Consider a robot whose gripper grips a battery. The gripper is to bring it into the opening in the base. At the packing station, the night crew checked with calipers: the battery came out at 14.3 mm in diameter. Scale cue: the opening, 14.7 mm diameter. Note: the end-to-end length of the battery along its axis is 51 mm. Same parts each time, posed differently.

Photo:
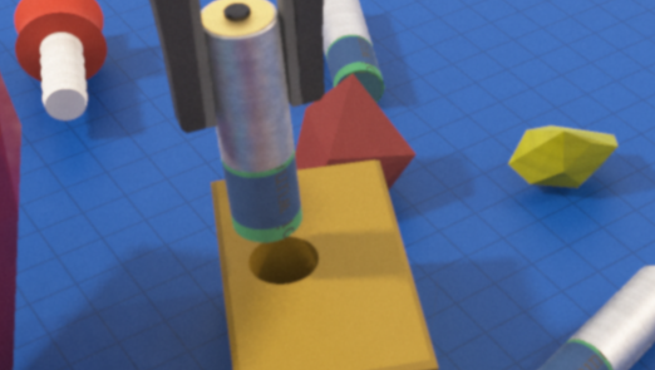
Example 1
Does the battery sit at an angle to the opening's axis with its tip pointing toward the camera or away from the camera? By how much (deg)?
0 deg
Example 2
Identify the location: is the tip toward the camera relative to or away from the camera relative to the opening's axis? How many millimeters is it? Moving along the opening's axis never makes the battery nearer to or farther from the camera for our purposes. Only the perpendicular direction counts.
away, 1.0 mm
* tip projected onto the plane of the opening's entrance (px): (272, 258)

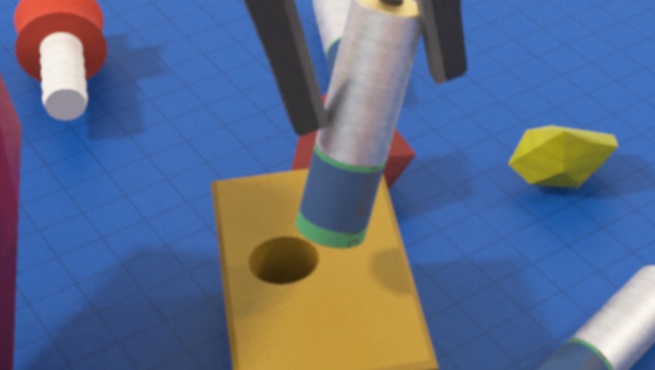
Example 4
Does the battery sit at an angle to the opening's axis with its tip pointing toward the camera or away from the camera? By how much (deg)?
toward, 13 deg
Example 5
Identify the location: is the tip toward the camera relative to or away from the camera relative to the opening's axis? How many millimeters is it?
toward, 6.1 mm
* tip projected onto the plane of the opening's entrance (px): (333, 275)

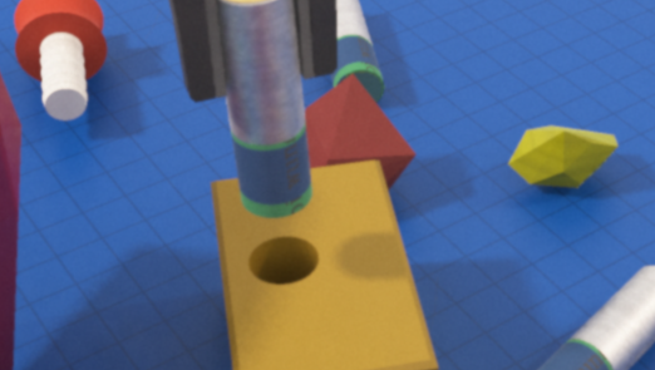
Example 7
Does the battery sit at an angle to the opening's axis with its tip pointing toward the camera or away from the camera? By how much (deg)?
0 deg
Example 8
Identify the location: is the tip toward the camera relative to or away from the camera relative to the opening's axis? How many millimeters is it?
away, 0.1 mm
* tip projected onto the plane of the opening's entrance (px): (283, 259)

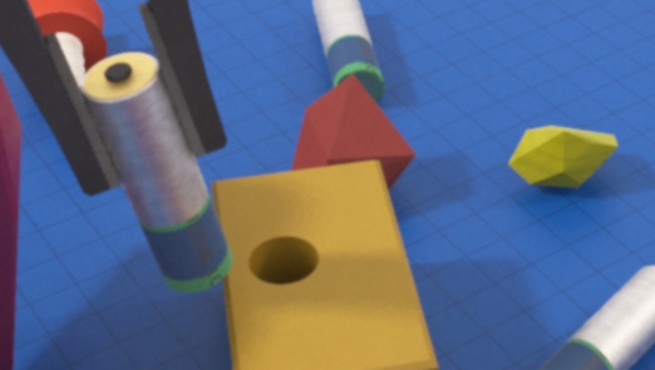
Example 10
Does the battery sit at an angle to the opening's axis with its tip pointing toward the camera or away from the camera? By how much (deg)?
0 deg
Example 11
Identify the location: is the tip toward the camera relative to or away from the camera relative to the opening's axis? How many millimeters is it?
toward, 2.9 mm
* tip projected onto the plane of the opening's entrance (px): (200, 281)

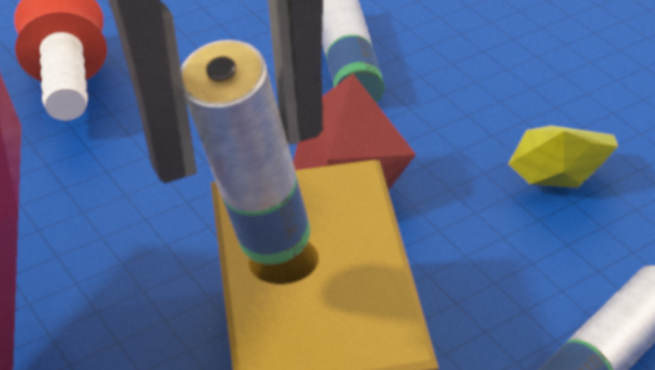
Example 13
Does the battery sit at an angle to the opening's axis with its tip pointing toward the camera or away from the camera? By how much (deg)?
away, 14 deg
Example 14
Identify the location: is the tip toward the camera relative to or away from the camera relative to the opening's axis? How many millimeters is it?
toward, 9.0 mm
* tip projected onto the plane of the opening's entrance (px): (280, 290)

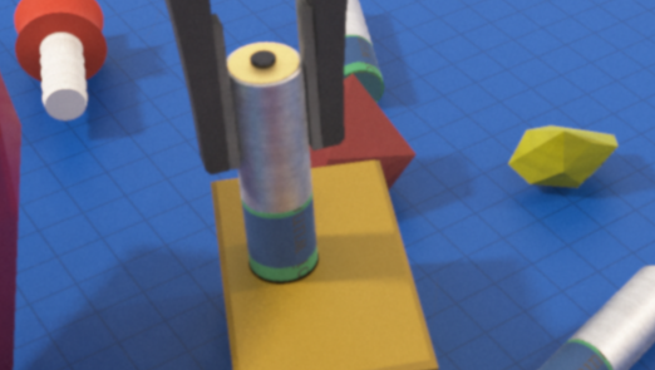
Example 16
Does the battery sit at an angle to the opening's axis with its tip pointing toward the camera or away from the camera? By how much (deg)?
0 deg
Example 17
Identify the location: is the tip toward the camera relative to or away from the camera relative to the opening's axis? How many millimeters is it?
0.0 mm
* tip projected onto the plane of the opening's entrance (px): (283, 259)

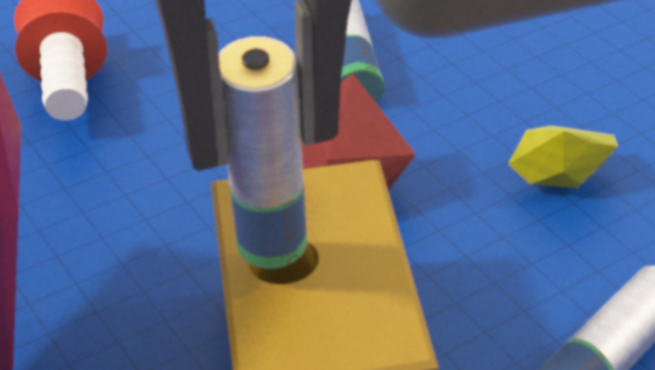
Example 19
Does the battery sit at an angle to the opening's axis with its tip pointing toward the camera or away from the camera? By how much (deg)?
away, 8 deg
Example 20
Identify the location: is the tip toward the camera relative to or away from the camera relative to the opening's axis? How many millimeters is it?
toward, 1.8 mm
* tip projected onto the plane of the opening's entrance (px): (275, 266)

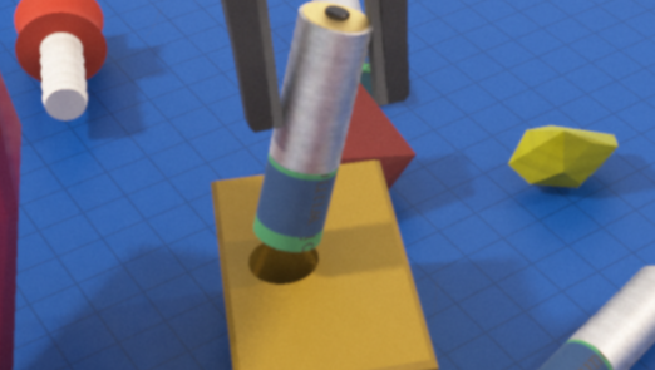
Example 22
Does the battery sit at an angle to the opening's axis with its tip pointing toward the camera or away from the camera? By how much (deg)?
toward, 9 deg
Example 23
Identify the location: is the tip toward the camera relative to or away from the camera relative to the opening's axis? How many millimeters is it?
away, 1.0 mm
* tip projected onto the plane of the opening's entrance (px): (289, 255)
